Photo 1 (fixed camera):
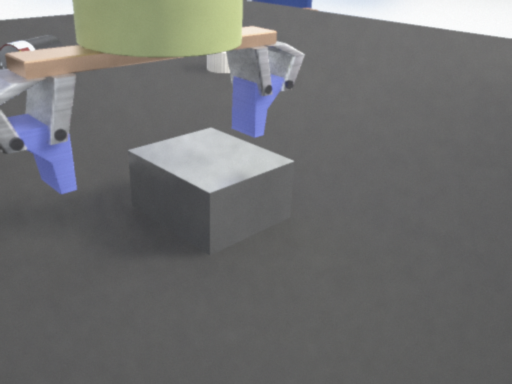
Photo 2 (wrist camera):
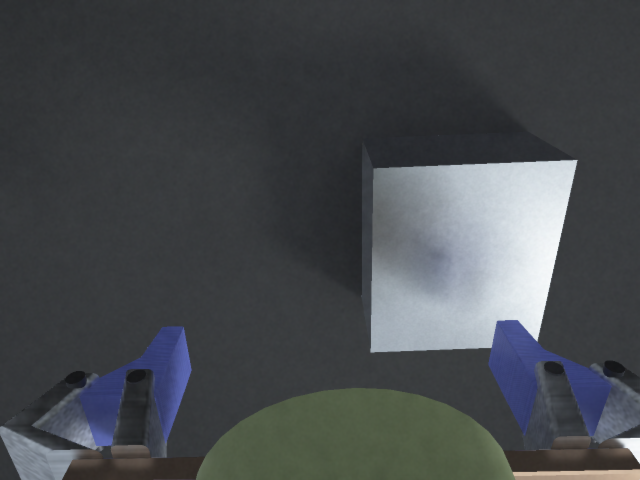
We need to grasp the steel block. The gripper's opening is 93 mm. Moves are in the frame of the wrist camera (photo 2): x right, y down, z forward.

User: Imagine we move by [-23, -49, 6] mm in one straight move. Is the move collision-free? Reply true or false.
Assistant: false

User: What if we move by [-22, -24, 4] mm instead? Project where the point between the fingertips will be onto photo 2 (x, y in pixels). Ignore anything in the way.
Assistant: [270, 267]
